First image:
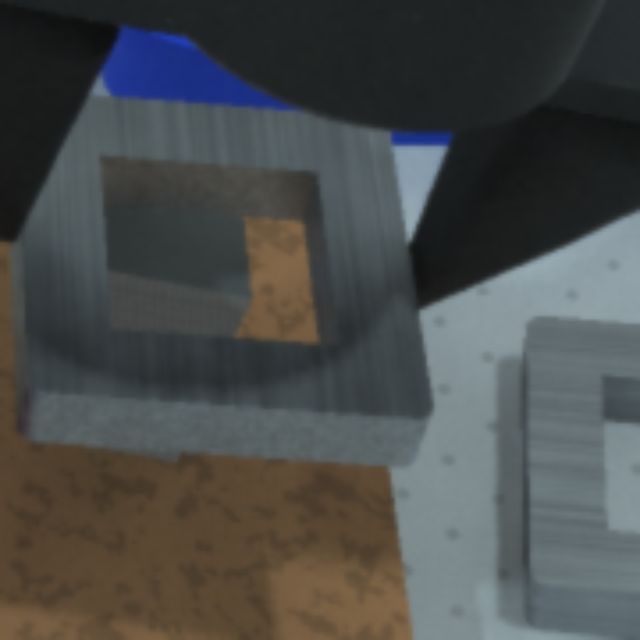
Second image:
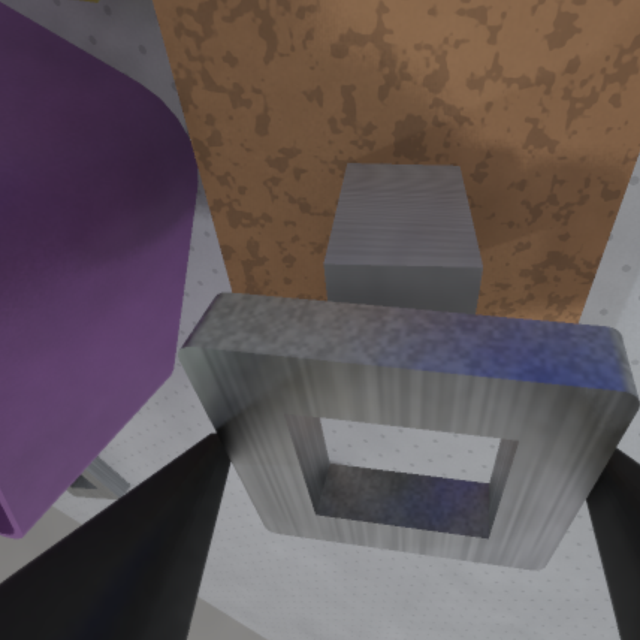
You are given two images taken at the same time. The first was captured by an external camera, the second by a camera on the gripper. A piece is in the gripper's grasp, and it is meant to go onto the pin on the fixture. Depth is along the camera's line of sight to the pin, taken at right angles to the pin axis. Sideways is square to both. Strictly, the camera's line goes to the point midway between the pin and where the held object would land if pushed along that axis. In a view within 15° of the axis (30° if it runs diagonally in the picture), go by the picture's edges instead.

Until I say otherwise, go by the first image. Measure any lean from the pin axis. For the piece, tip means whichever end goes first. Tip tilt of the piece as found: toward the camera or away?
As found, the tip is tilted 6° away from the camera.
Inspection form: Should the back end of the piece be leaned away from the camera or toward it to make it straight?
The back end should be leaned 6° away from the camera.
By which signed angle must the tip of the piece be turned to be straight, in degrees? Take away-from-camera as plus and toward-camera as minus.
-6°
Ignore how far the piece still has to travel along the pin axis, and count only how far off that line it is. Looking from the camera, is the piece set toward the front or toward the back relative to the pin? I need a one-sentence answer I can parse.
It is set toward the front.
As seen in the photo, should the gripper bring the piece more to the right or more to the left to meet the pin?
It should bring it more to the left.
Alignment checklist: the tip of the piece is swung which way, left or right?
right
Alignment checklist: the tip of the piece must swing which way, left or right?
left
